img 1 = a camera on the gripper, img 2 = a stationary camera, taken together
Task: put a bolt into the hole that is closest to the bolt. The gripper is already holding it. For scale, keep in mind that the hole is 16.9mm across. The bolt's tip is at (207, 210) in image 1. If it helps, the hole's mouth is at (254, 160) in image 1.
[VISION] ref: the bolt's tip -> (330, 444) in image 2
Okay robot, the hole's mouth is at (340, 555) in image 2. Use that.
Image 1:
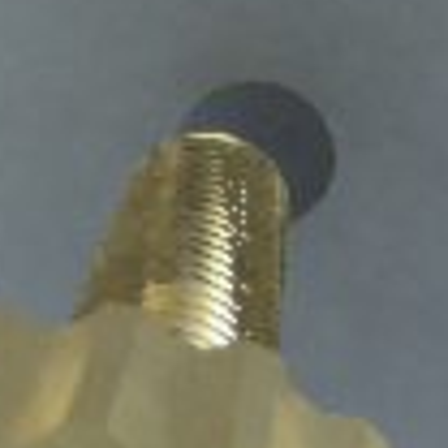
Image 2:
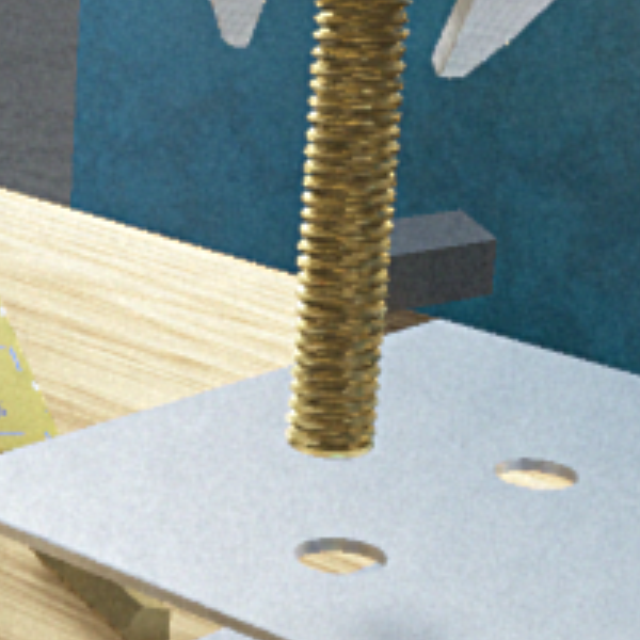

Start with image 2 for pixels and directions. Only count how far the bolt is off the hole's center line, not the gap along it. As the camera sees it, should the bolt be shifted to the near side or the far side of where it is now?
the far side
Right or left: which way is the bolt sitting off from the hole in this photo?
left
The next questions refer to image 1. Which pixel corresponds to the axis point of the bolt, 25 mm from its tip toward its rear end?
(185, 295)
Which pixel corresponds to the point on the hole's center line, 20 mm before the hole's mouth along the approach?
(244, 212)
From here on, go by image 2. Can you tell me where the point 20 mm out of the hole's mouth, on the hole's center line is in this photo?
(348, 448)
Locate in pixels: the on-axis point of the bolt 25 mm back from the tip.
(340, 306)
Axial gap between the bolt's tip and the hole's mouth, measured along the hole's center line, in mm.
20.8 mm
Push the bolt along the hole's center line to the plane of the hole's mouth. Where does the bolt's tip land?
(321, 556)
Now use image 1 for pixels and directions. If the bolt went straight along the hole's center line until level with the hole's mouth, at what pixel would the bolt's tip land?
(221, 156)
